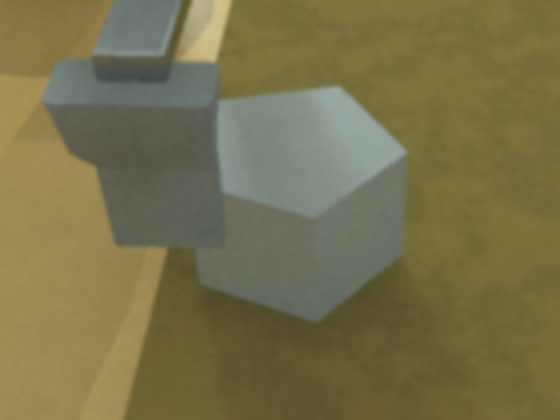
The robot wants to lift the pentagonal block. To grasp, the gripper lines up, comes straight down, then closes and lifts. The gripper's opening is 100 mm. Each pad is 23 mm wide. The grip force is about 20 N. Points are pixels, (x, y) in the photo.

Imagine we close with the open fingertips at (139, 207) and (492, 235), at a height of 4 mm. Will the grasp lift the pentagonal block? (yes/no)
yes
